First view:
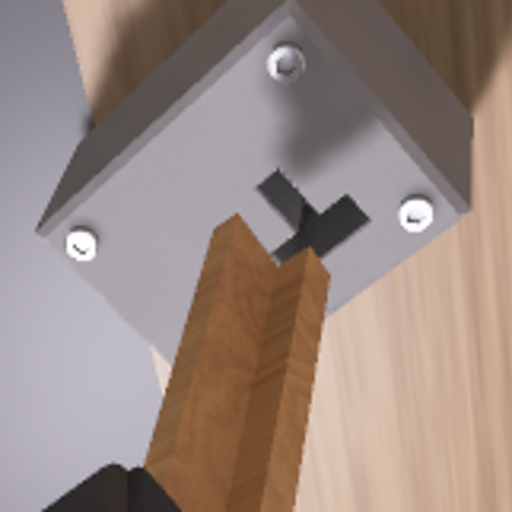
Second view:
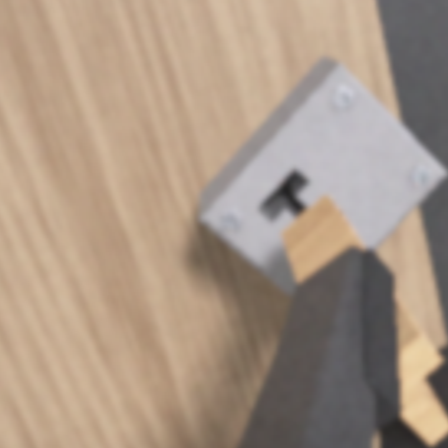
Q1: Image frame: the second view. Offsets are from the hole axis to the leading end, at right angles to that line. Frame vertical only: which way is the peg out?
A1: Toward the bottom

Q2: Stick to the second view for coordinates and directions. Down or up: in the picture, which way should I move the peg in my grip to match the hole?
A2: up

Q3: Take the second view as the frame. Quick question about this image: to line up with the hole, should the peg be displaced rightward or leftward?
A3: It should be displaced leftward.

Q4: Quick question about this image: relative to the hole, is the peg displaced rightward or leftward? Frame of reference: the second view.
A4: It's displaced rightward.

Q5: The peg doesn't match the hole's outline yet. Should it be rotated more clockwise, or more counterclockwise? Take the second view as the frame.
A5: It should be rotated more counterclockwise.
